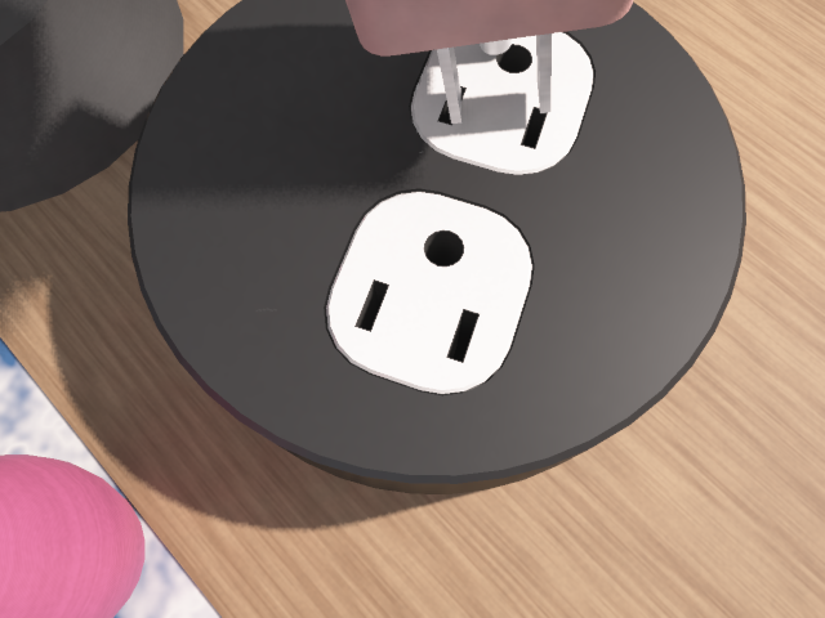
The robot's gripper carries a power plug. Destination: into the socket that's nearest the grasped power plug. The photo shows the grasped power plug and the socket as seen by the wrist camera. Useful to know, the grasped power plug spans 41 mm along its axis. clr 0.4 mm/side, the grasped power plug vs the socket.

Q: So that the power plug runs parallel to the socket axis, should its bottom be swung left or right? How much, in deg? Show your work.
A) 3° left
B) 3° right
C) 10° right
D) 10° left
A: Bottom at (497, 75)
10 mm back along its center line: (493, 23)
If it were straight, that would be at (505, 25)
The difference has a component of 12.9 px left
At about 7.4 px/mm, that's 12.9 / 7.4 = 1.7 mm
Its top leans asin(1.7 / 10) = 10° that way, so its bottom points right
Answer: D
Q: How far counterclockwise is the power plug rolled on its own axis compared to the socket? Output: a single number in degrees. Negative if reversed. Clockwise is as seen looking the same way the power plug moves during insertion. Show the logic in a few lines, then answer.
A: Across its bottom, its midline runs from (450, 81) to (546, 68)
Matched to the socket, that would run from (453, 68) to (544, 81)
So it's rolled about 20° counterclockwise
Answer: +20
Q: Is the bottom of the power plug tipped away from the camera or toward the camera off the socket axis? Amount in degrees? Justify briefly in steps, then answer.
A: Bottom at (497, 75)
10 mm back along its center line: (493, 23)
If it were straight, that would be at (505, 25)
The difference has a component of 1.5 px away from the camera
At about 5.88 px/mm, that's 1.5 / 5.88 = 0.3 mm
Its top leans asin(0.3 / 10) = 2° that way, so its bottom points toward the camera
Answer: Toward, 2°
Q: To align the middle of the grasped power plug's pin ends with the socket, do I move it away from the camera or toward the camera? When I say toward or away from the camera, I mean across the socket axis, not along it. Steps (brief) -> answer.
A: Bottom at (497, 75), socket at (503, 88)
Gap along the axis ≈ 1.1 mm
Pushed straight in, it lands at (497, 80)
Its miss has a component of 7.7 px away from the camera
Scale that way ≈ 5.47 px/mm
Offset = 7.7 / 5.47 = 1.4 mm
Answer: Toward
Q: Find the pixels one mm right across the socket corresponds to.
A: 6.7
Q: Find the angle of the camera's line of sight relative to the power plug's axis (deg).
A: 42°
